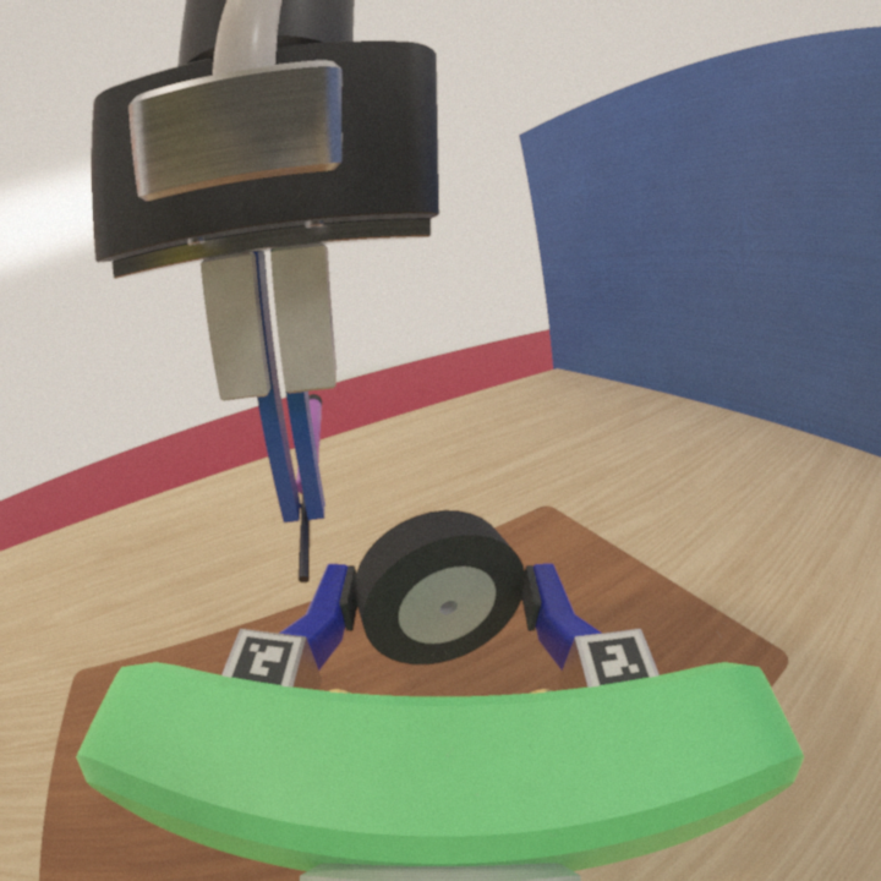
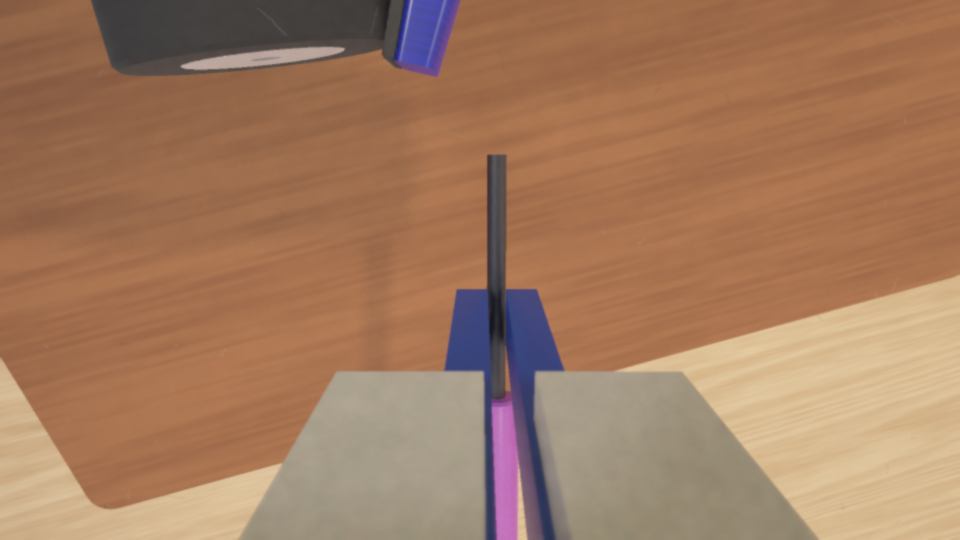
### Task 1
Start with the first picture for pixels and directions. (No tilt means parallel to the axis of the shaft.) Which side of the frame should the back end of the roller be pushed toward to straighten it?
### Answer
Left
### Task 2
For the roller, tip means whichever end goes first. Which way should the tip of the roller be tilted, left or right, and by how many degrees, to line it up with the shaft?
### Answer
Right, 7 degrees
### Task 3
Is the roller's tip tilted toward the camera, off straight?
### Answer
No.
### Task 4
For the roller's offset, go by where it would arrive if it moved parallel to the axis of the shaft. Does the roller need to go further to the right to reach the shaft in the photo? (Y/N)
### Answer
N
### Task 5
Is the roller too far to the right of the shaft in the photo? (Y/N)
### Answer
Y
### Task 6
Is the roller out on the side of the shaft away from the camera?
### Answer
No
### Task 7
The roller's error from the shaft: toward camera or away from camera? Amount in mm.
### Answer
Toward camera, 14.0 mm.
